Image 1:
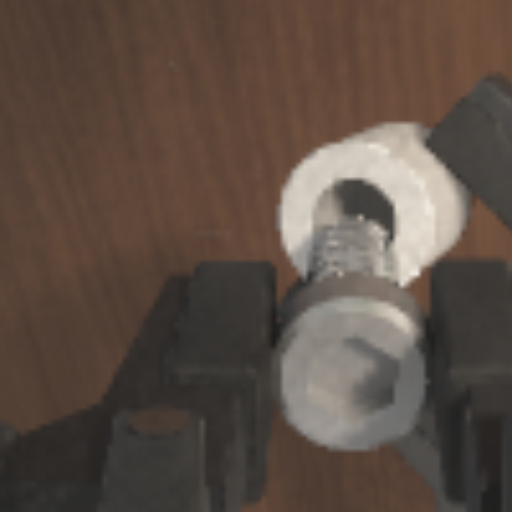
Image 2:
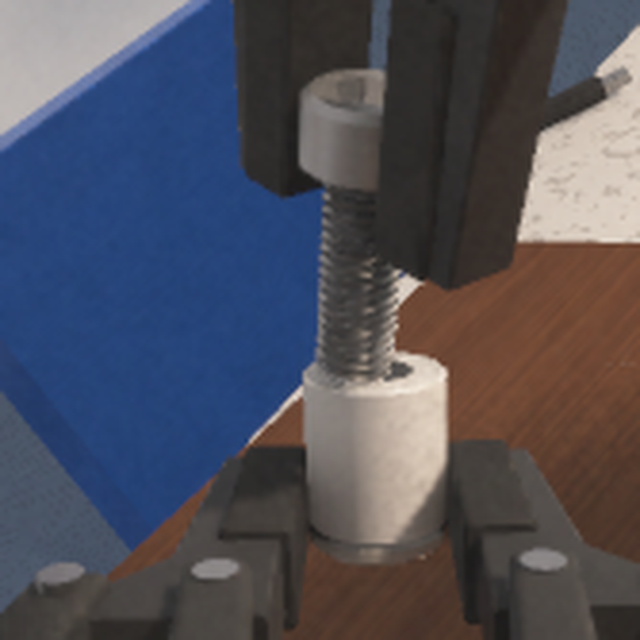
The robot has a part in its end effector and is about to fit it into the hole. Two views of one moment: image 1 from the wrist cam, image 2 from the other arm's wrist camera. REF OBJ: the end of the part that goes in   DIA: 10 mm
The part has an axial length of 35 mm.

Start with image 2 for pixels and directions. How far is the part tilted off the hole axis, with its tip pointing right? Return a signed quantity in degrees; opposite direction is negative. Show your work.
Tip at (354, 365)
30 mm back along its center line: (369, 138)
If it were straight, that would be at (346, 120)
The difference has a component of 21.9 px right
At about 8.74 px/mm, that's 21.9 / 8.74 = 2.5 mm
Its back end leans asin(2.5 / 30) = 5° that way, so its tip points left
=> -5
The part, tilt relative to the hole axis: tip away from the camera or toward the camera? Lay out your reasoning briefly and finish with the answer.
If it were straight, the part would be seen about 74° from end-on
It's seen about 57° from end-on
Its back end leans 74 - 57 = 17° toward the camera, so its tip points away from the camera
=> Away
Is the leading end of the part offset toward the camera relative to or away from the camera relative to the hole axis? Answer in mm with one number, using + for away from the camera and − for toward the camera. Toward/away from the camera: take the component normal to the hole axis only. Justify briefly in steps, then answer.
Image 2: tip at (354, 365), hole at (374, 370)
Image 1: tip at (352, 255), hole at (354, 222)
Let g be the gap along the axis, d the offset away from image 2's camera, and s the offset to the right in image 2
s ≈ -2.6 mm
In image 2 it looks 0.7 mm out along the axis: 0.96 g + 0.28 d = 0.7
In image 1 it looks 3.3 mm across the axis (down is positive): -0.96 d - 0.29 s = 3.3
Solving: g = 1.5 mm, d = -2.7 mm
=> -2.7
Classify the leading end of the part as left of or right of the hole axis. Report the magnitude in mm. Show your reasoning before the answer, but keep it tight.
Tip at (354, 365), hole at (374, 370)
Gap along the axis ≈ 1.5 mm
Pushed straight in, it lands at (354, 377)
Its miss has a component of 20.2 px left
Scale that way ≈ 7.78 px/mm
Offset = 20.2 / 7.78 = 2.6 mm
=> Left, 2.6 mm
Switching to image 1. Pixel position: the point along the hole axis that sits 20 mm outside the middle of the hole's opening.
(299, 253)
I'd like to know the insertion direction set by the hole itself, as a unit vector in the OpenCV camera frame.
[0.32, -0.19, 0.93]
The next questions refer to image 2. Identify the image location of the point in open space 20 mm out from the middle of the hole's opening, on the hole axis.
(370, 214)
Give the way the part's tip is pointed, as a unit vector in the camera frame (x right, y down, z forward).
[-0.07, 0.81, 0.58]
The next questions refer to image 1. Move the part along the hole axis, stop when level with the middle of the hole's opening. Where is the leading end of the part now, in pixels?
(356, 253)
